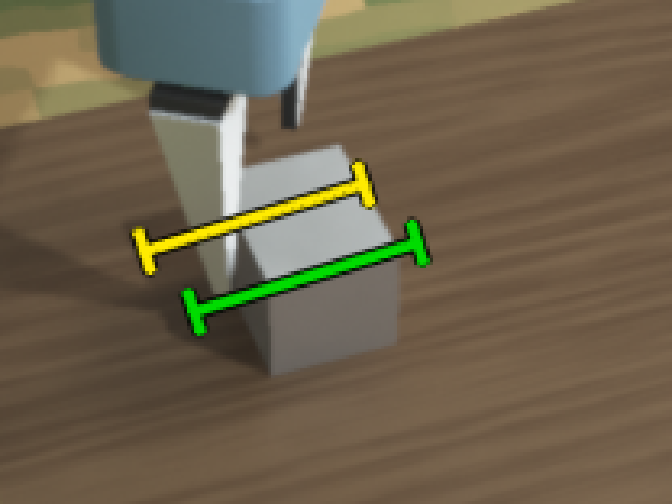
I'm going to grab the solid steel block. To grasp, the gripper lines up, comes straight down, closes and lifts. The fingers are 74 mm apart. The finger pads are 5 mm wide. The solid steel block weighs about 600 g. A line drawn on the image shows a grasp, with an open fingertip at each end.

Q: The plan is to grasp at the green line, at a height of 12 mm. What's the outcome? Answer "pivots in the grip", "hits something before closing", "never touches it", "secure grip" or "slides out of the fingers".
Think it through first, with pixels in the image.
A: Open fingertips: (193, 311) and (417, 243)
Way in: clear.
The fingers overlap it by 26 mm from their tips.
Width at the pads: 40 mm
Once gripped, the pads press on it about 5° from head-on.
Weight: about 600 g
Center of mass: (306, 259), 1 mm horizontally from the middle of where it's gripped
The pads can hold that.
Answer: secure grip
